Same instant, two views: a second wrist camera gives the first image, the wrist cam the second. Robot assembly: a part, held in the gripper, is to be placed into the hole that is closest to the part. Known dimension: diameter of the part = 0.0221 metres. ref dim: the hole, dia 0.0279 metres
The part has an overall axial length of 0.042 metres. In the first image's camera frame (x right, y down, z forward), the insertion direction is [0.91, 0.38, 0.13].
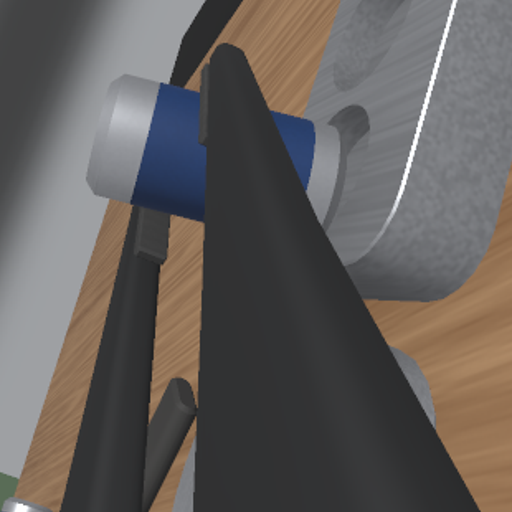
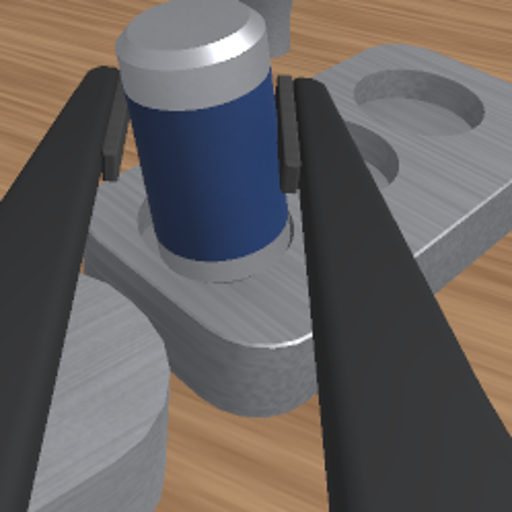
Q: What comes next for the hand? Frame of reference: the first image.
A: Swing the part's rear end 9° up in the image and 7° towards the camera, pivoting on its leading end. Shift the part 3 mm up in the image and 9 mm away from the camera. Then push it straight in.
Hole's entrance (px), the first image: (326, 172)
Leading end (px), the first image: (327, 189)
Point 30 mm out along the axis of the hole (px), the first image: (182, 110)
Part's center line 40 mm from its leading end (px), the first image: (108, 134)
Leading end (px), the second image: (225, 246)
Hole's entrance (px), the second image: (215, 221)
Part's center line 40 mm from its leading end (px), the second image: (189, 32)
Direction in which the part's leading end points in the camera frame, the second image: [0.18, 0.86, 0.49]
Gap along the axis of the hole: 2 mm
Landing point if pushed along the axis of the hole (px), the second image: (224, 255)
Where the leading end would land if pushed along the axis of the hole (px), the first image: (337, 193)
